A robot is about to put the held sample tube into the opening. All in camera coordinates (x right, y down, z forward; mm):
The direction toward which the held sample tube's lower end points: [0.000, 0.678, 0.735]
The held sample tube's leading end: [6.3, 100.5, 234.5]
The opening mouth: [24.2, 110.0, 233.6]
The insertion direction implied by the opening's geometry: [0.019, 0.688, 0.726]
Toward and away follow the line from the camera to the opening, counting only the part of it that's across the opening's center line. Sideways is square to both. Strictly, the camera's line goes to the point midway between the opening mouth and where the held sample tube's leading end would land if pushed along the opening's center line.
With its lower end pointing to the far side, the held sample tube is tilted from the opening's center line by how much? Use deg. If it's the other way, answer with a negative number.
1

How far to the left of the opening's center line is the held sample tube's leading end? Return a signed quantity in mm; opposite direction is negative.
18.6

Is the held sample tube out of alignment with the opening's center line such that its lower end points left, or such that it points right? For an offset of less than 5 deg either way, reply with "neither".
neither

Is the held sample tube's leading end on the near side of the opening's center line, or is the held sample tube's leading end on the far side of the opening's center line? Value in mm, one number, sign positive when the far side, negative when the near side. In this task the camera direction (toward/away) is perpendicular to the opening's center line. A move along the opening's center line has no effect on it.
5.2
